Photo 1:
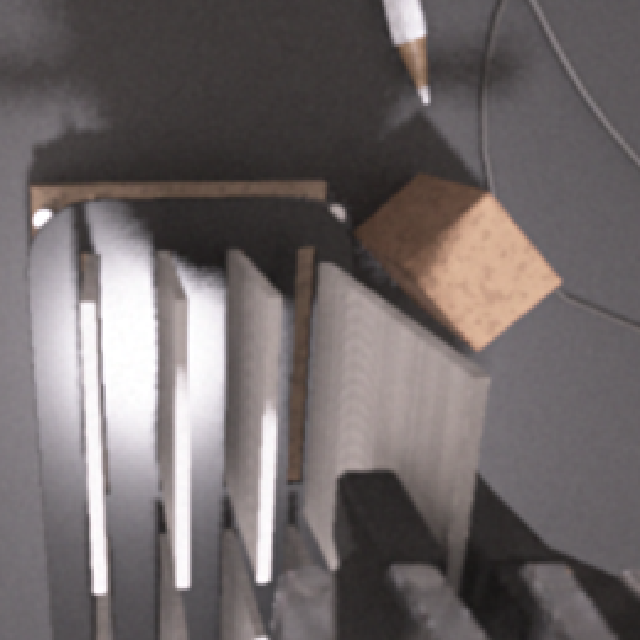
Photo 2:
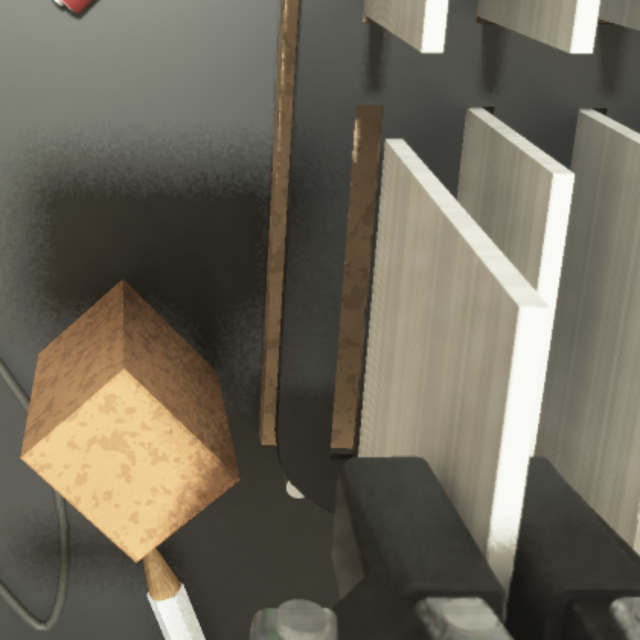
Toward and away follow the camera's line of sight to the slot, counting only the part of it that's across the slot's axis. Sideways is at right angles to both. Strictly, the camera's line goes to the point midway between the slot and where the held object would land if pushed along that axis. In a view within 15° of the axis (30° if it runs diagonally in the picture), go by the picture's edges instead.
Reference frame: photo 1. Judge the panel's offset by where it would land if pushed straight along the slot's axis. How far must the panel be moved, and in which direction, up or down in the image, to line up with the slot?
1.0 mm down
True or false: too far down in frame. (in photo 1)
False
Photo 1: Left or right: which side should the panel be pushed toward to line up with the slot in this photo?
right
